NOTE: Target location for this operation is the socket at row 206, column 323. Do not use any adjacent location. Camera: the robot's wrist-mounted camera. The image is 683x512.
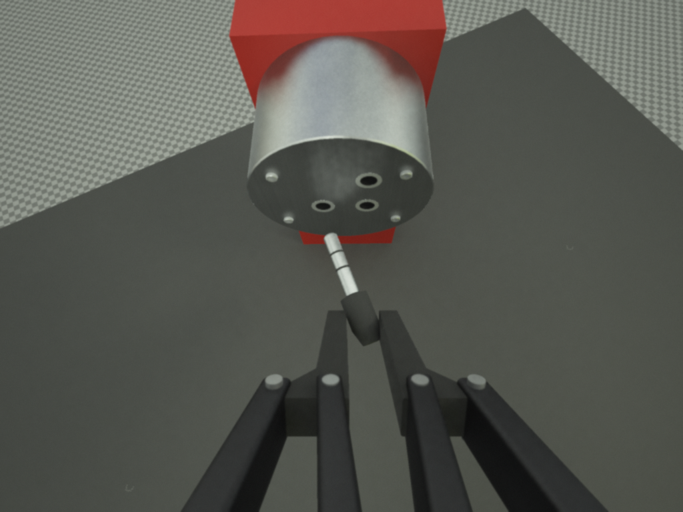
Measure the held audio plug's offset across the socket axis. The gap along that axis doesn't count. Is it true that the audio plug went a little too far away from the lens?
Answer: Yes

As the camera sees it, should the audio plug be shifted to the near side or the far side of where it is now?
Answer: the near side

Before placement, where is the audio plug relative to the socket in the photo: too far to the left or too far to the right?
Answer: It's too far to the right.

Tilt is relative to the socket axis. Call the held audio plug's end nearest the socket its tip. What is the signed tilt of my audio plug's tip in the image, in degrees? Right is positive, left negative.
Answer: -21°

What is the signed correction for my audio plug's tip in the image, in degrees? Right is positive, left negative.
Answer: 21°

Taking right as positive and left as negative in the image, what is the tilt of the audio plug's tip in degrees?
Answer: -21°
